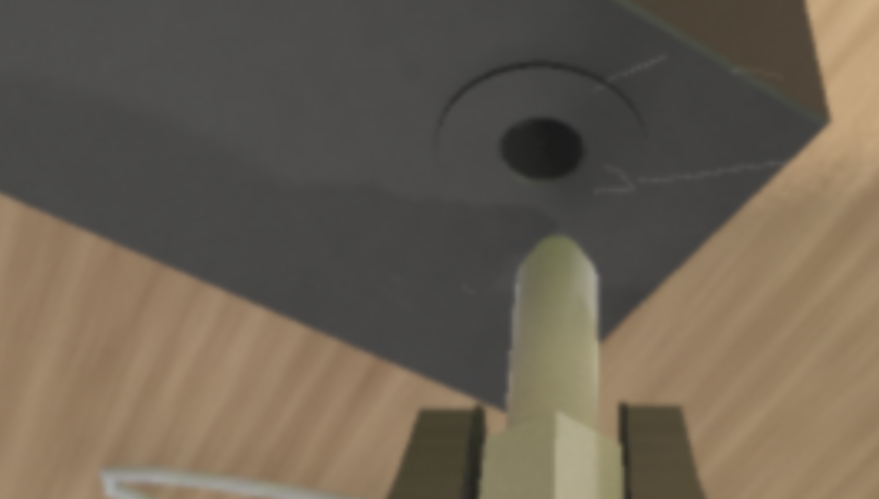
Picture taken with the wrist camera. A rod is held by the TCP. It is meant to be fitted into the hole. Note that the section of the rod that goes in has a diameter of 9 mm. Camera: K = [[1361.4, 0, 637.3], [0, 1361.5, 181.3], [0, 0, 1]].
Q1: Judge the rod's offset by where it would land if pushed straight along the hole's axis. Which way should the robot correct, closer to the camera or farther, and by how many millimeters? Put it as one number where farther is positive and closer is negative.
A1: -11.5 mm
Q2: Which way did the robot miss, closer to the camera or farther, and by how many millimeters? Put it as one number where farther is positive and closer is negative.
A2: +11.5 mm
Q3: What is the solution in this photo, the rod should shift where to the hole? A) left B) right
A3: A
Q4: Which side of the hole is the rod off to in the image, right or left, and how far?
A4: Right, 2.1 mm
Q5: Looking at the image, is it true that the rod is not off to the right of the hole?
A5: No
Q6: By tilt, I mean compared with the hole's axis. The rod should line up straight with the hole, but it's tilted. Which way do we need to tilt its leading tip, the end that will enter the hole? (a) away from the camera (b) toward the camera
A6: b
